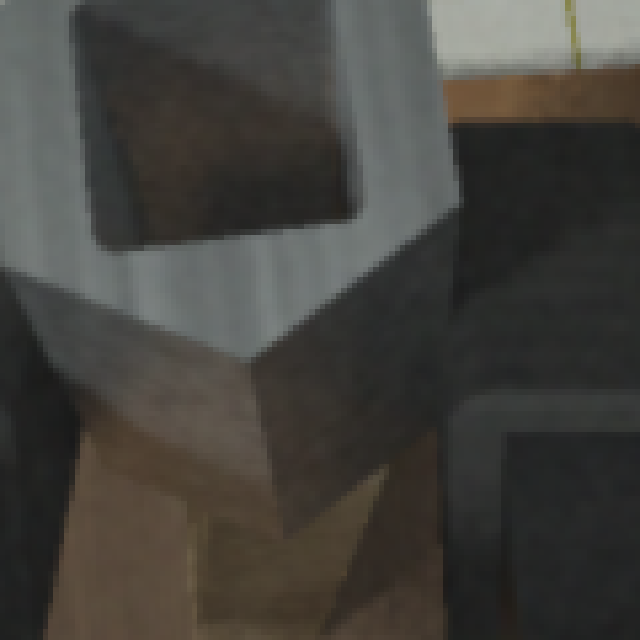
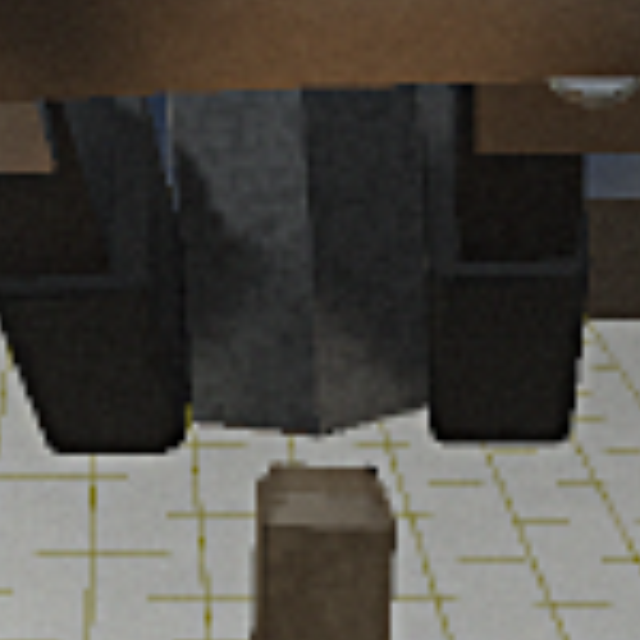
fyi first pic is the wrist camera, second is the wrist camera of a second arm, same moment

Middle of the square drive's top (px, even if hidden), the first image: (290, 397)
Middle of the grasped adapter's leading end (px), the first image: (260, 356)
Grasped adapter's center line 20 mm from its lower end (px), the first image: (238, 233)
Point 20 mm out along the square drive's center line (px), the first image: (311, 287)
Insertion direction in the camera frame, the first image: [-0.08, 0.30, 0.95]
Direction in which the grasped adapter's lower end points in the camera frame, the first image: [0.01, 0.30, 0.95]
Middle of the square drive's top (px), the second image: (326, 479)
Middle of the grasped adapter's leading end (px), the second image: (305, 396)
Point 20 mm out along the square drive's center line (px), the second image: (338, 209)
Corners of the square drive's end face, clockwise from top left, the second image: (269, 460), (374, 462), (386, 500), (276, 498)
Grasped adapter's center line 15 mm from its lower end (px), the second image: (295, 191)
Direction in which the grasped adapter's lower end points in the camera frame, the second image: [0.09, 0.89, 0.44]
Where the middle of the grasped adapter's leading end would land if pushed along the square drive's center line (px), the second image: (302, 475)
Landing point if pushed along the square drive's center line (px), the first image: (256, 386)

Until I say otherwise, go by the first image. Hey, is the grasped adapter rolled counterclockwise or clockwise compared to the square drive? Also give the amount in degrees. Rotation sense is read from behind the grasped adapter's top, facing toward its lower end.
1° counterclockwise

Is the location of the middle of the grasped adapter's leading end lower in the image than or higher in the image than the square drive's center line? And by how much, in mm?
0.6 mm higher

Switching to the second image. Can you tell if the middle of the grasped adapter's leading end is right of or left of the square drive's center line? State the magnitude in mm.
1.8 mm left

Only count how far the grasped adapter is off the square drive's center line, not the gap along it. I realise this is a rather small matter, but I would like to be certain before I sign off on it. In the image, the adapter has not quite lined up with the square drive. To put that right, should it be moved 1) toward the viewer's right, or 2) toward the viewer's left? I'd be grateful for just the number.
1
